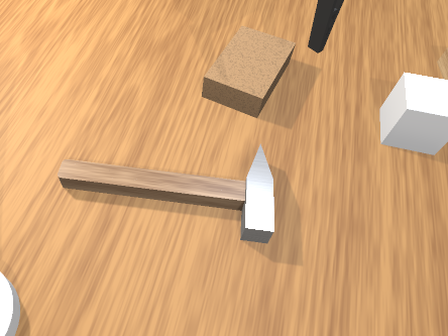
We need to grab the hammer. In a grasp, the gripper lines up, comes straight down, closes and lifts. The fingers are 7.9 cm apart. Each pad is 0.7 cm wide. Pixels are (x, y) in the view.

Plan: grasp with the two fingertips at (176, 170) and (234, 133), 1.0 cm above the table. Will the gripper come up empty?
Yes.
